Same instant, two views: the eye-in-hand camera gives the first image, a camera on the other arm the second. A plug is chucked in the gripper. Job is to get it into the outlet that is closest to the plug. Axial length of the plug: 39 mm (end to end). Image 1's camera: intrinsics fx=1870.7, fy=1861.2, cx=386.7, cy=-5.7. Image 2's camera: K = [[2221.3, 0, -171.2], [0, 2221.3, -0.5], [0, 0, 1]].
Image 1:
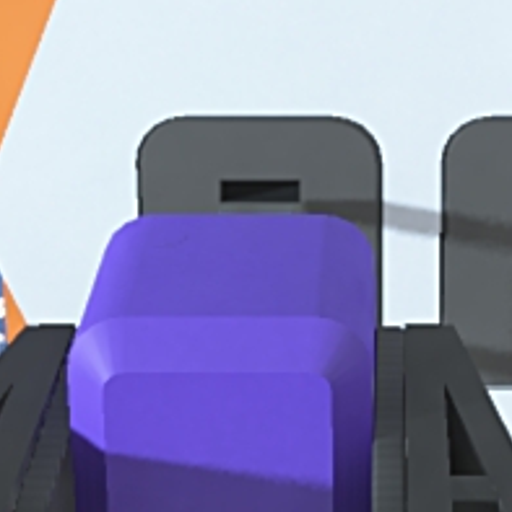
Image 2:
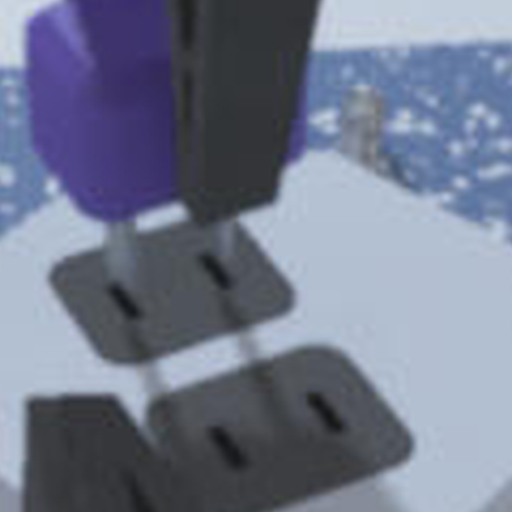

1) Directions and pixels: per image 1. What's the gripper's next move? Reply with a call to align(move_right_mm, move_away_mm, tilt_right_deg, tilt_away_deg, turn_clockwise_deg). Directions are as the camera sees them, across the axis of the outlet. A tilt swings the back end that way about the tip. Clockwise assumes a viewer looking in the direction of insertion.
align(0.0, -0.1, 0, 0, 0)
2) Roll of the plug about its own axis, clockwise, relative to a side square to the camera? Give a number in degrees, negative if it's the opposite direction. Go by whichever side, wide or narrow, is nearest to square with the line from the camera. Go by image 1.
-9
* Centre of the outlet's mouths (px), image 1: (261, 256)
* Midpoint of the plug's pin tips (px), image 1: (258, 276)
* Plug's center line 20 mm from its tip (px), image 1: (241, 391)
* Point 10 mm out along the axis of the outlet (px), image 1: (253, 307)
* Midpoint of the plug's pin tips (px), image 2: (169, 263)
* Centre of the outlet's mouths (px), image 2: (170, 286)
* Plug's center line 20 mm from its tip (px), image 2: (166, 138)
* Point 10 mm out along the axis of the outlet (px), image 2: (169, 226)
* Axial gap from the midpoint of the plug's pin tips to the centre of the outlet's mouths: 3.9 mm
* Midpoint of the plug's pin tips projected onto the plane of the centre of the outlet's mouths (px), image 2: (169, 286)
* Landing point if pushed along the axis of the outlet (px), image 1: (261, 257)
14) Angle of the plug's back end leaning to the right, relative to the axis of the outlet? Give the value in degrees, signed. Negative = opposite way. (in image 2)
0
